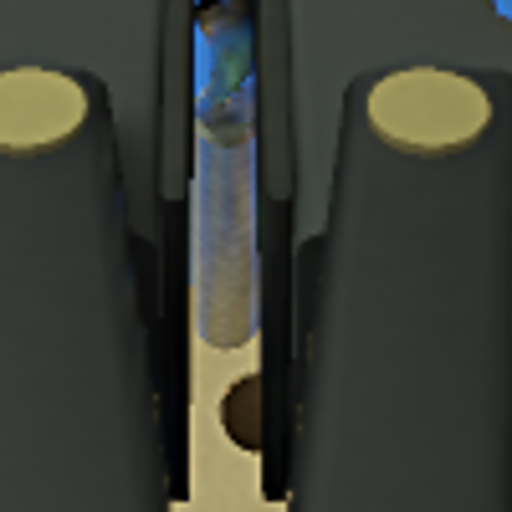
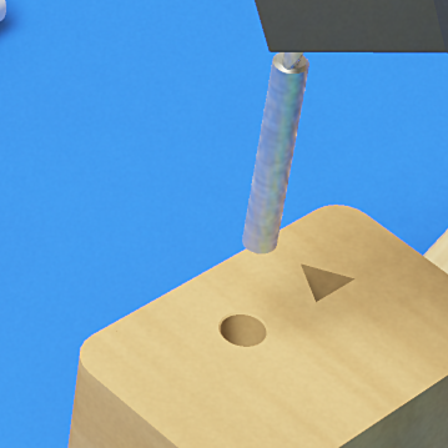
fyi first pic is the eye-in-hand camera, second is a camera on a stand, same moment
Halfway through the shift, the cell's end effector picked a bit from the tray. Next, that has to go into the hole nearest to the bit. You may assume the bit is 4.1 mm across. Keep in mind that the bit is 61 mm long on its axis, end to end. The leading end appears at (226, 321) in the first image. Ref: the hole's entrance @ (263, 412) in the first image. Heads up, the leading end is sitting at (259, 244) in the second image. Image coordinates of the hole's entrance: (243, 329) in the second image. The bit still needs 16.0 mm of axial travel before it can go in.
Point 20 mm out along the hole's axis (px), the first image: (272, 285)
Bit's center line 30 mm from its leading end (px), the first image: (228, 85)
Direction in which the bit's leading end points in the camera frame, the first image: [0.00, 0.61, 0.79]
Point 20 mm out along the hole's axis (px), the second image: (266, 202)
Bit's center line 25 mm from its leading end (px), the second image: (288, 75)
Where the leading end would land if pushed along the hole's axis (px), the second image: (241, 345)
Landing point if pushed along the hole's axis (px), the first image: (222, 420)

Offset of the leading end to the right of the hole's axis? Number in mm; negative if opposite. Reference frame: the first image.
-3

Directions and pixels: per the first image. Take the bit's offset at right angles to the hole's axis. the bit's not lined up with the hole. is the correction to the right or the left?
to the right

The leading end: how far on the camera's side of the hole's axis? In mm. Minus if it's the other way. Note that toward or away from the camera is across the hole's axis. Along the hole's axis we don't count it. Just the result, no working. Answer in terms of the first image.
1

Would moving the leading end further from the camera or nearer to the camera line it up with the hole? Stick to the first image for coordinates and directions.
Further

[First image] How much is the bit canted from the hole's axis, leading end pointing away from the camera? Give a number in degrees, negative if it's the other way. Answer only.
0

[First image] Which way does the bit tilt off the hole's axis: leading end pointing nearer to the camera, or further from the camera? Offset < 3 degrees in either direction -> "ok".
ok

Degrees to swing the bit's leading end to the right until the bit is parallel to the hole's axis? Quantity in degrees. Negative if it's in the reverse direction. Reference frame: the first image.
-1
